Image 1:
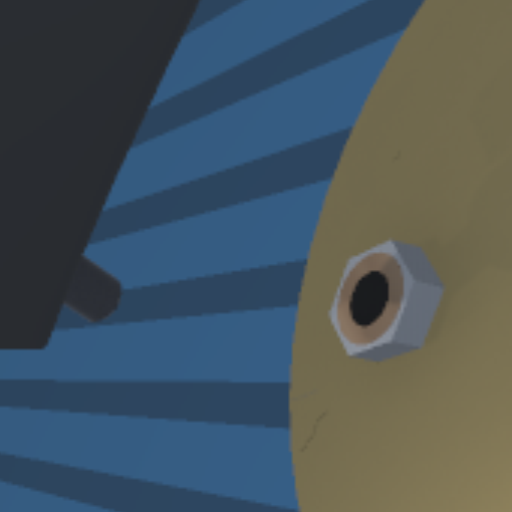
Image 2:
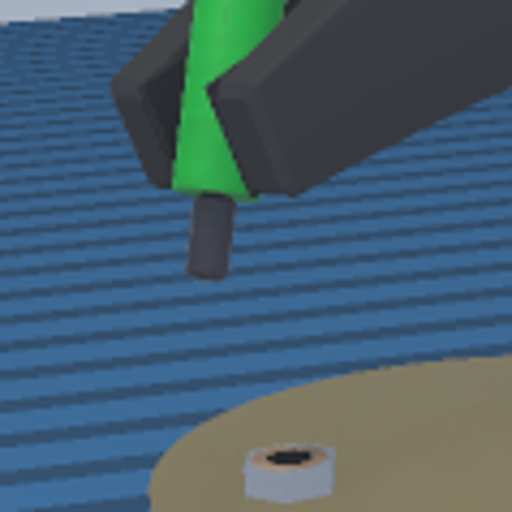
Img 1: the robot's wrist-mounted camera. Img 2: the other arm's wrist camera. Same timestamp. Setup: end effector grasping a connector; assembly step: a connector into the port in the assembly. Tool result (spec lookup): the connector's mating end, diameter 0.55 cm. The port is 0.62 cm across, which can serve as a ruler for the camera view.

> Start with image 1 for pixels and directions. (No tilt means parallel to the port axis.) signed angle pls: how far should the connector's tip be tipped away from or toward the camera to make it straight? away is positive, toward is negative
-11°
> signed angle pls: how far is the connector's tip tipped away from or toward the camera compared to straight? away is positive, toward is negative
+11°
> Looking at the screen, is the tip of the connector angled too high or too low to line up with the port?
Too low
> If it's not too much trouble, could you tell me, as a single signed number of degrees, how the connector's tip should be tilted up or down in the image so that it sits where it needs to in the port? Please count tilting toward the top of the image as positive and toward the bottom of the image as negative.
+18°
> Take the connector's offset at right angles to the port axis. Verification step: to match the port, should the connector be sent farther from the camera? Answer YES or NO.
NO
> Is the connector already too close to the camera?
No
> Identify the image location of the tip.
[108, 303]
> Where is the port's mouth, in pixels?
[369, 298]
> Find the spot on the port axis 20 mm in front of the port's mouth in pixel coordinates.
[214, 263]
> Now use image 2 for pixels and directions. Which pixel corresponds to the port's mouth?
[289, 457]
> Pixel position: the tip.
[205, 280]
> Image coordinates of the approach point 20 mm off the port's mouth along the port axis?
[280, 312]
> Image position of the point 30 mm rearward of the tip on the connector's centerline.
[234, 47]
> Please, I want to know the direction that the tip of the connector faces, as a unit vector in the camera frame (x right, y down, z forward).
[-0.12, 0.99, -0.05]
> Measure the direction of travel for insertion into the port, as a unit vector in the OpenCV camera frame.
[0.05, 0.96, 0.28]
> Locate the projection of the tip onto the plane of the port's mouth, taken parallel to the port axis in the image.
[220, 478]
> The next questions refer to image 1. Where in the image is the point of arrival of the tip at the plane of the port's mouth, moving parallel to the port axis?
[304, 343]
